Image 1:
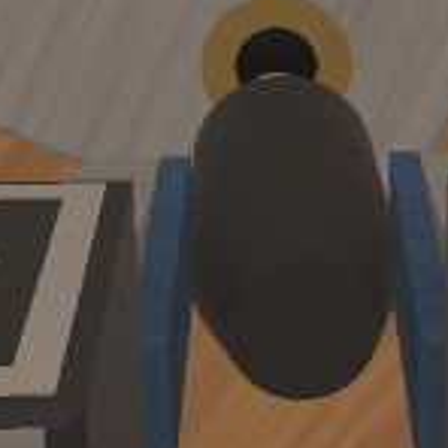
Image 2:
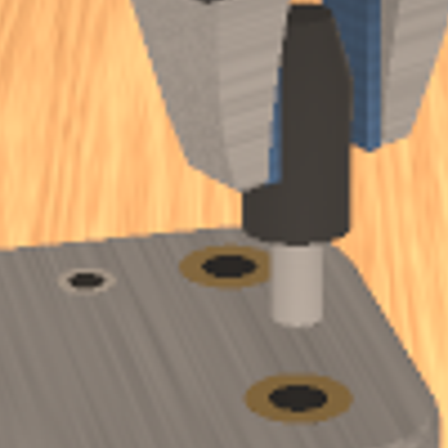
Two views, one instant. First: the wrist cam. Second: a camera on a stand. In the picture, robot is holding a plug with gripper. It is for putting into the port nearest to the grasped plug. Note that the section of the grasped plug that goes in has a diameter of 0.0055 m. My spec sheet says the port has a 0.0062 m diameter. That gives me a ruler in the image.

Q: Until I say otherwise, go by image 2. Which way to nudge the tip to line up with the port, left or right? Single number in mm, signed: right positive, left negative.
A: 0.1
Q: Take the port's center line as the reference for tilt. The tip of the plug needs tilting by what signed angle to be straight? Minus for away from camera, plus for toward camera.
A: -4°
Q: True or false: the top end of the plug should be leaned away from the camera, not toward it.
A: False
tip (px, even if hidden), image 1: (276, 106)
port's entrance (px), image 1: (276, 66)
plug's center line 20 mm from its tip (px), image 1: (289, 217)
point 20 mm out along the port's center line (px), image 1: (276, 175)
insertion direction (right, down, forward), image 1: [0.00, -0.27, 0.96]
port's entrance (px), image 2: (298, 398)
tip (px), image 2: (297, 323)
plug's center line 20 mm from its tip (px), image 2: (296, 144)
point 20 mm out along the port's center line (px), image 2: (298, 227)
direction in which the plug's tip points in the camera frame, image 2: [0.05, 0.94, 0.35]
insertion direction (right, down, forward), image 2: [0.05, 0.91, 0.41]
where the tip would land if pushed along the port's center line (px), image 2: (297, 397)
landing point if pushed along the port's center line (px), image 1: (276, 63)
